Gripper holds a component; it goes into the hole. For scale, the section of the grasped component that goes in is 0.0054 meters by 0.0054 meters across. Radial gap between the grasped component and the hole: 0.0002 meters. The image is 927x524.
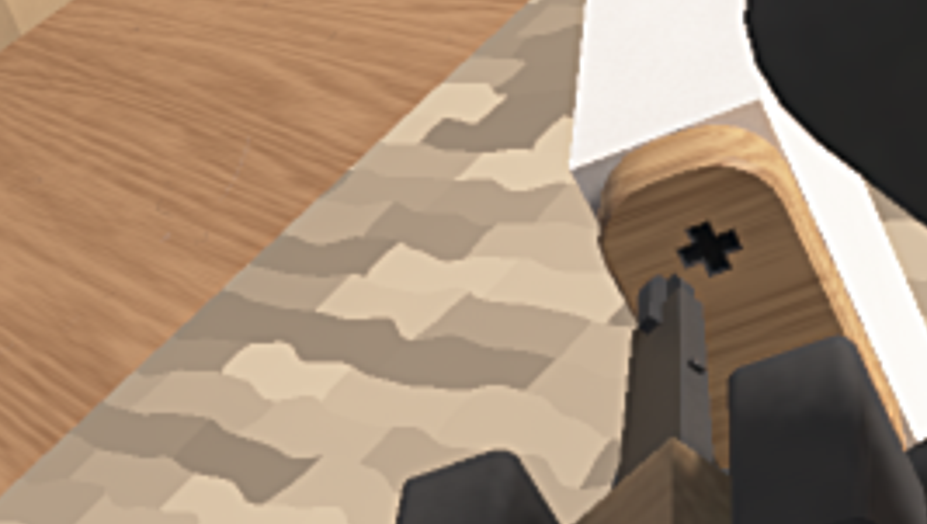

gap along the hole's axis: 18 mm
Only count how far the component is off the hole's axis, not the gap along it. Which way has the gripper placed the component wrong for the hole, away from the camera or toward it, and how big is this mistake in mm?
Toward the camera, 8 mm.
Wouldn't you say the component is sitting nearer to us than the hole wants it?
Yes
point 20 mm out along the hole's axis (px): (710,369)
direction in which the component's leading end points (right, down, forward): [0.02, -0.60, 0.80]
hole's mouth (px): (709,249)
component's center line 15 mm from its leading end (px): (665,387)
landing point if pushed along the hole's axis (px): (669,181)
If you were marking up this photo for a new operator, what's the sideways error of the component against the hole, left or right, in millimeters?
Left, 4 mm
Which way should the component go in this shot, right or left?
It should go right.
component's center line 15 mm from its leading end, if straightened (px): (665,387)
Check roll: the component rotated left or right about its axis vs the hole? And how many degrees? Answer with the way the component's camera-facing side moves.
25 degrees left
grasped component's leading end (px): (667,285)
